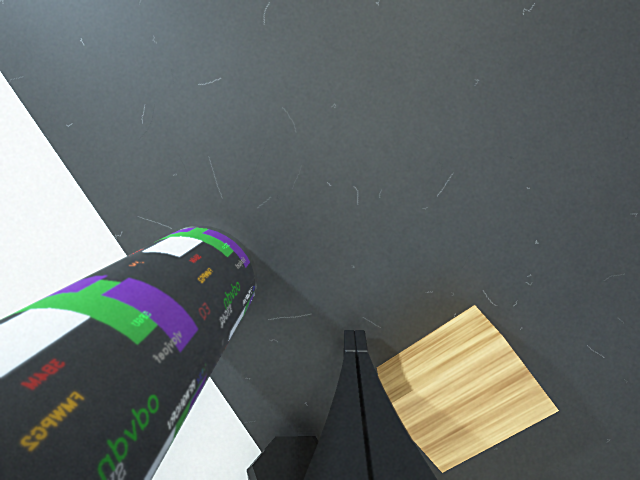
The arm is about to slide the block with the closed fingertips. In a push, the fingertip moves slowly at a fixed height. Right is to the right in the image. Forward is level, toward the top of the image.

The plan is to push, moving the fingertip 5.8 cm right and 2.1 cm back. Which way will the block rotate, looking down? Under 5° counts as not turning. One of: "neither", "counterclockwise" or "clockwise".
counterclockwise
